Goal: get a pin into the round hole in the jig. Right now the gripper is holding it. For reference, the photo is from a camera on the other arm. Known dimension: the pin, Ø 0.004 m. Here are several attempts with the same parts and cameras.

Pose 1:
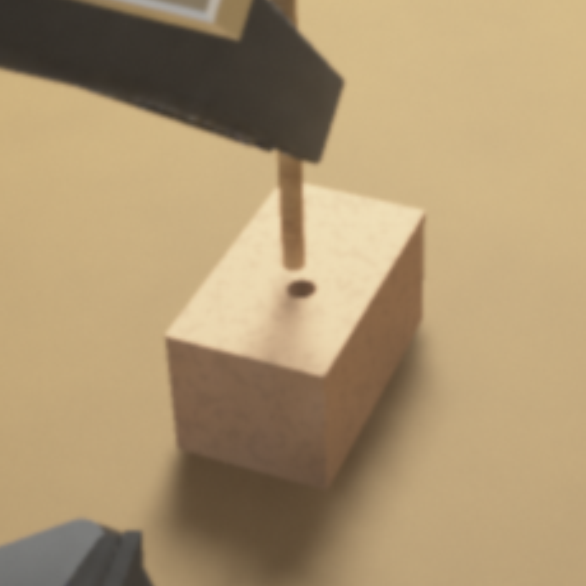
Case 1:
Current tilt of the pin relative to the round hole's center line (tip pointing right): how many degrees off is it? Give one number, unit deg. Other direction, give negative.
0
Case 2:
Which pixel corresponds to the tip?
(293, 263)

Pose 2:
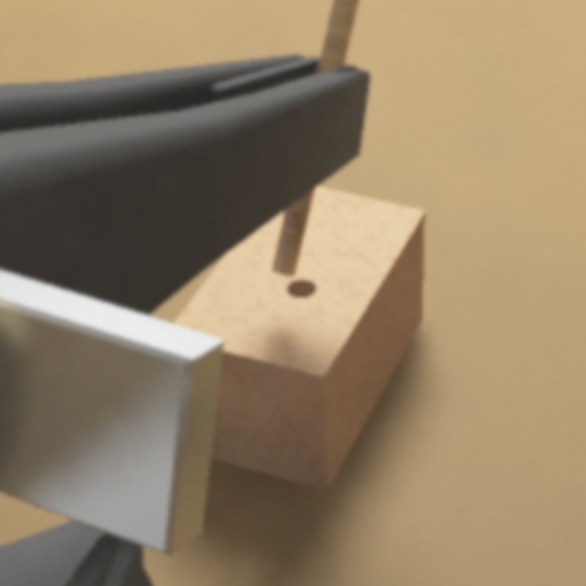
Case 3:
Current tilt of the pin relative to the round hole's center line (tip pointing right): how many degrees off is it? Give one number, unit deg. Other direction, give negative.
-15
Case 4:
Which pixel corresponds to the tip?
(283, 272)

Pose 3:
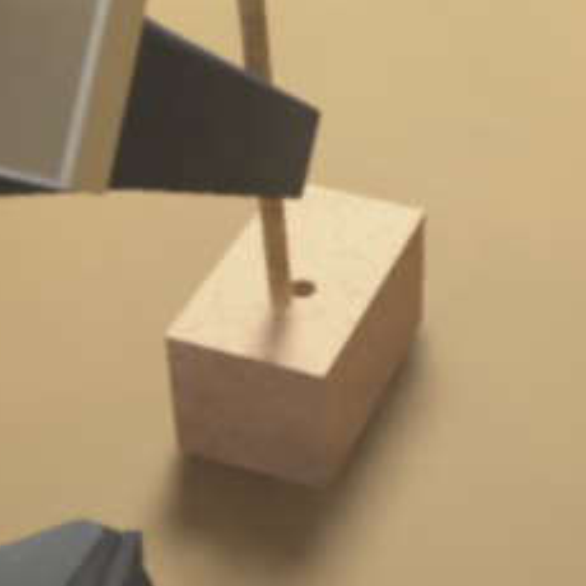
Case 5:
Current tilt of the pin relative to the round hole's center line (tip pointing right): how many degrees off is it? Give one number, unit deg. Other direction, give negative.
+2
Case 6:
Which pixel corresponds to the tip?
(281, 301)

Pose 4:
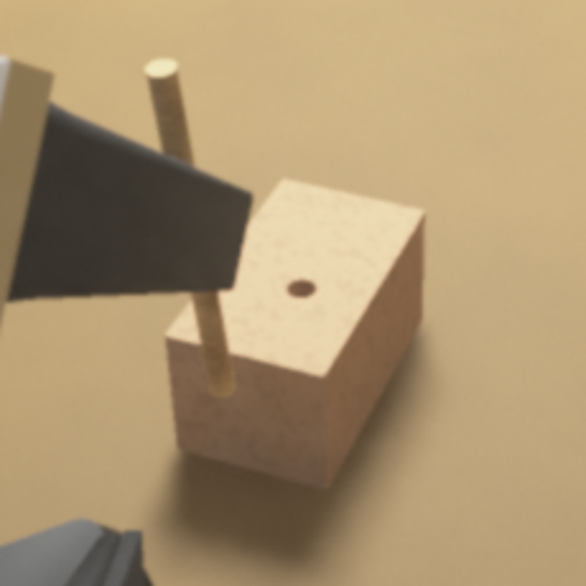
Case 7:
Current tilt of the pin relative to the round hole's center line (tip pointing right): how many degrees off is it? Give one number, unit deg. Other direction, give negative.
+5
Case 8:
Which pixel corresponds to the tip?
(223, 388)

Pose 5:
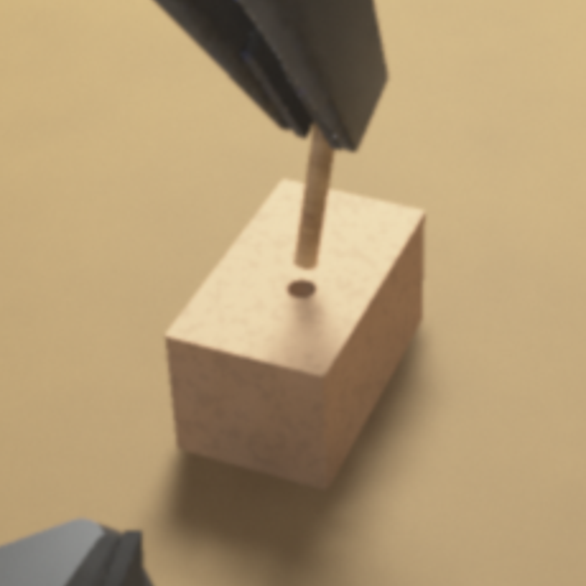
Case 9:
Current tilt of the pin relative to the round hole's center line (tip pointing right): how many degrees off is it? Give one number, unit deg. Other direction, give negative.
-9
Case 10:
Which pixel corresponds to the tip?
(305, 263)
